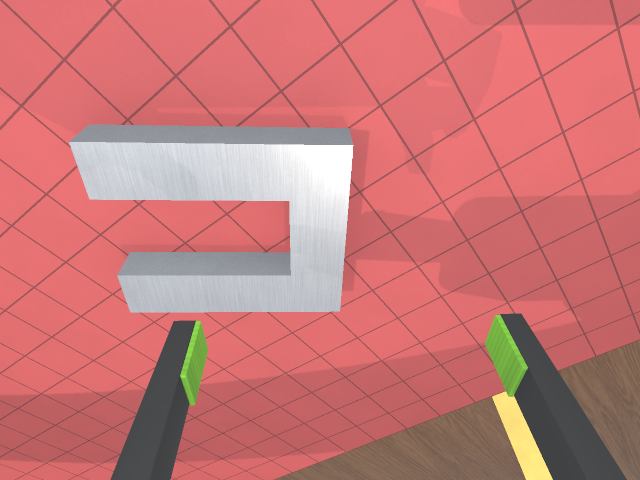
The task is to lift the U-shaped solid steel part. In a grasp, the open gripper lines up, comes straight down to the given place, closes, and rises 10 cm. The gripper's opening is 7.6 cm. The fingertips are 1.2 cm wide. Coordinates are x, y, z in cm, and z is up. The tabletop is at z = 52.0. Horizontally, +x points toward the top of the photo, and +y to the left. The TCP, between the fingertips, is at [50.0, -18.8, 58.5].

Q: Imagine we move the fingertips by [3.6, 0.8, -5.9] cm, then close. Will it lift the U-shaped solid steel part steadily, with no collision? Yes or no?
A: No
